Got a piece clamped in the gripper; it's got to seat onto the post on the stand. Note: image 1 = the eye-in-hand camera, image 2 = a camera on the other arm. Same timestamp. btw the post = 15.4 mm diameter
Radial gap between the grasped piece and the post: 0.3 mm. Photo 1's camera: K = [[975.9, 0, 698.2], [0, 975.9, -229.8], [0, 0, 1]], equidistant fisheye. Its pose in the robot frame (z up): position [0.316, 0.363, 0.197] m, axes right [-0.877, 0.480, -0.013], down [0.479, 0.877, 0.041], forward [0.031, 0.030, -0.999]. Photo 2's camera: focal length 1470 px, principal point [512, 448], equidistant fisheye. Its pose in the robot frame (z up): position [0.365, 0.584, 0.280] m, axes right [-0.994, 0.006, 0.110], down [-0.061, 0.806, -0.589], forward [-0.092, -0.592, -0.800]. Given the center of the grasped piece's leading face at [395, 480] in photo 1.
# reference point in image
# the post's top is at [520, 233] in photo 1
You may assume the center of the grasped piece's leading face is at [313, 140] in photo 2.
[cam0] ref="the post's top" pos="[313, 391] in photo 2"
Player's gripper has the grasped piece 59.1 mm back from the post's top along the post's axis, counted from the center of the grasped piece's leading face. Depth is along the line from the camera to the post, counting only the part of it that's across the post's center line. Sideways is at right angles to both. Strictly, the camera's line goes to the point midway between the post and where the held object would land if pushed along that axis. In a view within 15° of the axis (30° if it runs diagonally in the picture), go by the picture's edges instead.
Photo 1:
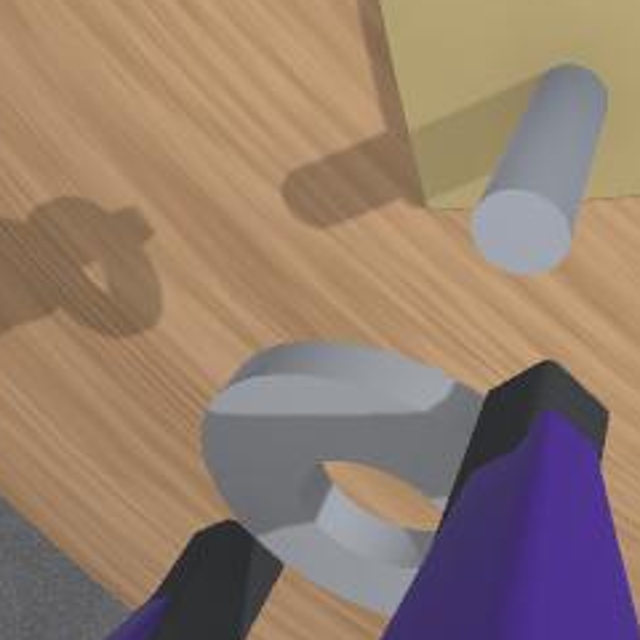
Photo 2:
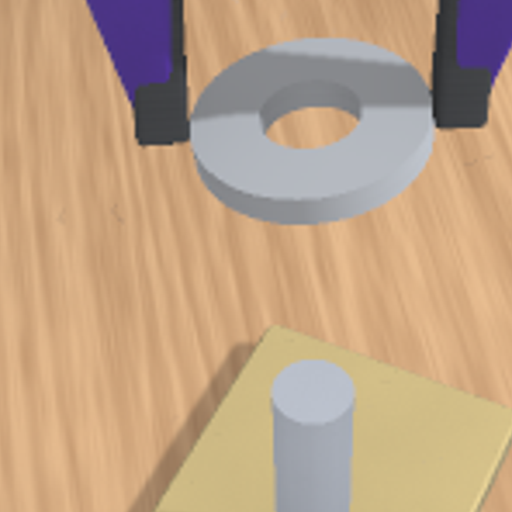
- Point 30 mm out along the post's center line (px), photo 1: [477, 344]
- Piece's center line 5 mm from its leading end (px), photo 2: [310, 116]
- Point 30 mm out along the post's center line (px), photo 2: [314, 281]
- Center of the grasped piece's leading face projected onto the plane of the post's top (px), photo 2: [311, 377]
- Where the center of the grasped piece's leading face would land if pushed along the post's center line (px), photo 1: [505, 218]
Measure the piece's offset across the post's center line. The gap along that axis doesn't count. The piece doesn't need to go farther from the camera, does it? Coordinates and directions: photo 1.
Yes, it does.
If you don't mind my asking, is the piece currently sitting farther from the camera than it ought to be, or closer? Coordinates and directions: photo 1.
closer
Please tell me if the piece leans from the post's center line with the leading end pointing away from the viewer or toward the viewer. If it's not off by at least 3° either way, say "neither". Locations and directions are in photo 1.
Toward
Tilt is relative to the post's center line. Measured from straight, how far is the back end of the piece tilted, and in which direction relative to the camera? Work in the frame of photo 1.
6°, away from the camera
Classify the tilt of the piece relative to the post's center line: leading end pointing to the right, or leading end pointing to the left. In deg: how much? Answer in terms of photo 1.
3° right
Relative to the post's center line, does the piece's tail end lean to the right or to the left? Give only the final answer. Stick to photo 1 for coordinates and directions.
Left
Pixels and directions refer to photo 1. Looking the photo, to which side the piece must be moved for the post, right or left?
Right
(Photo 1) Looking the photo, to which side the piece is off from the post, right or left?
Left
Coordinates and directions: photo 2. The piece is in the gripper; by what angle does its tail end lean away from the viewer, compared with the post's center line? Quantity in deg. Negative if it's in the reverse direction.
0
